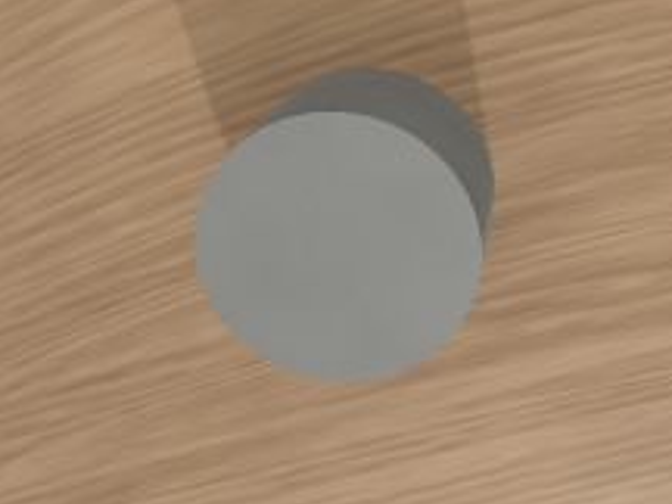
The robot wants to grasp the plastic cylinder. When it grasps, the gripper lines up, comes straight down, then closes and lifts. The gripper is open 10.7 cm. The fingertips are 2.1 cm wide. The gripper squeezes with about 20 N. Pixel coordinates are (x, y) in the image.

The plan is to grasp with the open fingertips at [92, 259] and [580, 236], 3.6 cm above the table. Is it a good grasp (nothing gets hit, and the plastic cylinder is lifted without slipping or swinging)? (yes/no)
yes
